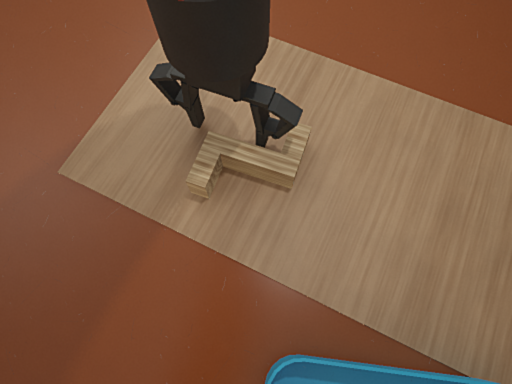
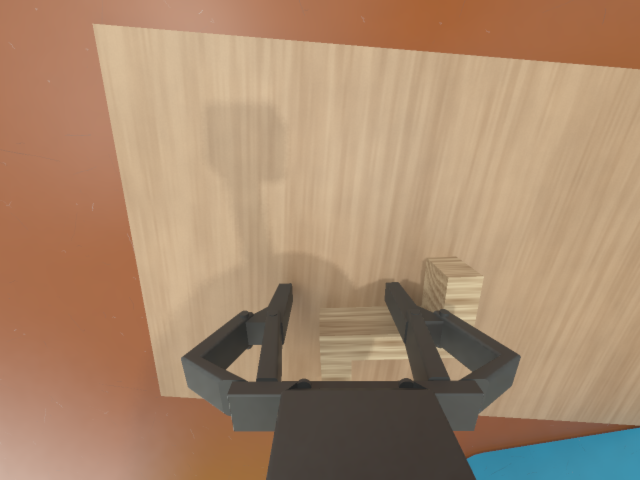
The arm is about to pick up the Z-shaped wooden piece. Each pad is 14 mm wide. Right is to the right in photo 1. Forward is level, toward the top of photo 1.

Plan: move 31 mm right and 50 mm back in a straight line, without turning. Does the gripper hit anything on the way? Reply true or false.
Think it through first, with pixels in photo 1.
Path of the gripper's tip: (229, 132) to (260, 176)
Height above the table: 6 mm to 6 mm
After 15 mm, a finger hits the Z-shaped wooden piece at (273, 150).
Answer: true
